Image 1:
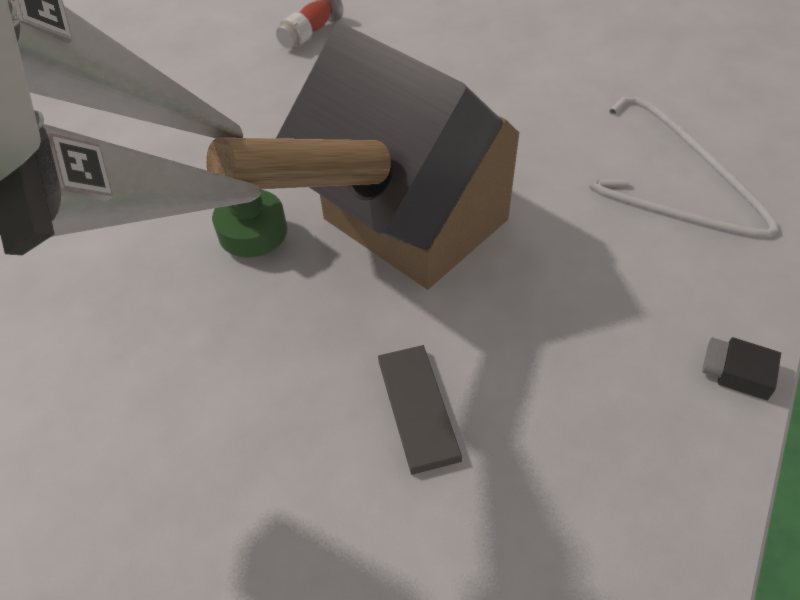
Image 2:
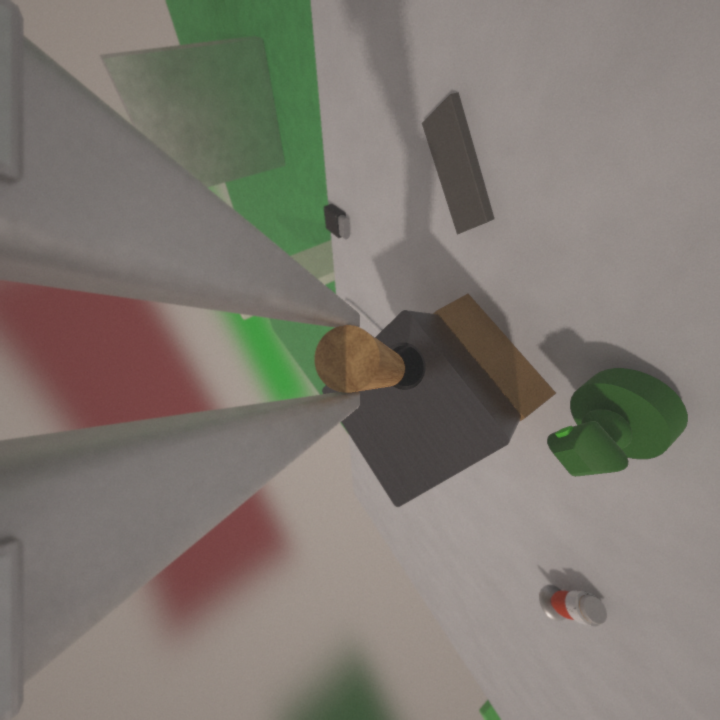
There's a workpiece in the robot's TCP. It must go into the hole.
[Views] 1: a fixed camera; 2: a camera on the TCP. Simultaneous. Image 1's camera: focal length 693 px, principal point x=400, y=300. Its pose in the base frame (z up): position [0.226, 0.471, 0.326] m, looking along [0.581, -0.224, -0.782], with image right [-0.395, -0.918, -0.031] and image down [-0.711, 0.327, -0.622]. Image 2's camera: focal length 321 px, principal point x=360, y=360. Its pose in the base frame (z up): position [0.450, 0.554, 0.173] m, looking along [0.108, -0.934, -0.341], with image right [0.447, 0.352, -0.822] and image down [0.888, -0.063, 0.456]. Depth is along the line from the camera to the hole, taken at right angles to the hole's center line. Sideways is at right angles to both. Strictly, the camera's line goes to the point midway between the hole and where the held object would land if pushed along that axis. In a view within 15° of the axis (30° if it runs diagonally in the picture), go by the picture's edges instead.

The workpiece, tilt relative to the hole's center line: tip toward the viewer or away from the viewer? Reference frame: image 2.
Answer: away

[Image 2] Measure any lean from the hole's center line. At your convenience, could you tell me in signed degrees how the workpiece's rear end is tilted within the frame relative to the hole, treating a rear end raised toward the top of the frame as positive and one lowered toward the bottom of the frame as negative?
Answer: +4°

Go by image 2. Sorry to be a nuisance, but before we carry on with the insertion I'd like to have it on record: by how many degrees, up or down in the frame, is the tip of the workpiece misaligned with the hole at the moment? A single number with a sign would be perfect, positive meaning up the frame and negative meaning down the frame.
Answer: -4°

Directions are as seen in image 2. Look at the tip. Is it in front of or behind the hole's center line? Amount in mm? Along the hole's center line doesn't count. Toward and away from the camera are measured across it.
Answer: behind, 7.7 mm

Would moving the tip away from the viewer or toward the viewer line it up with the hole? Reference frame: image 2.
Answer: toward

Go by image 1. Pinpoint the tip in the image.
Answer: x=375, y=162

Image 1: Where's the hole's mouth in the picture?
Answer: x=368, y=173

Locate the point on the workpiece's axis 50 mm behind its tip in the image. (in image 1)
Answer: x=296, y=163

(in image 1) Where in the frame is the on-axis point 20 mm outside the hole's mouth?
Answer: x=348, y=162

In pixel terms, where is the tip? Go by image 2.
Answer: x=386, y=368

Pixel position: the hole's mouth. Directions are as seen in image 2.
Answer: x=402, y=366

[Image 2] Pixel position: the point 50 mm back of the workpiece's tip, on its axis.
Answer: x=370, y=364

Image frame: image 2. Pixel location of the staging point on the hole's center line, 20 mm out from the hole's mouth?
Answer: x=387, y=369

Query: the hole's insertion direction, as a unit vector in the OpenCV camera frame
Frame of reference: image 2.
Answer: [0.53, -0.08, 0.84]

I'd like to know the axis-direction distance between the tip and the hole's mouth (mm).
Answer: 6.1 mm

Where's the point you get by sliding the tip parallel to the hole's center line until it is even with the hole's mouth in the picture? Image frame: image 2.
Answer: x=391, y=367

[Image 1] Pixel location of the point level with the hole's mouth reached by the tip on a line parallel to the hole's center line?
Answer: x=381, y=165

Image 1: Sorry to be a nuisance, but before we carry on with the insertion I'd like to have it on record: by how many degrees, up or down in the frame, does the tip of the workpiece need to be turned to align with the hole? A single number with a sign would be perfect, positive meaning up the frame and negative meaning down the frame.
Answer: -20°

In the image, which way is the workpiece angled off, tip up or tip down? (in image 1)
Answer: Tip up

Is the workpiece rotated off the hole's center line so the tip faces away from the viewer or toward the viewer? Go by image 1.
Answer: toward
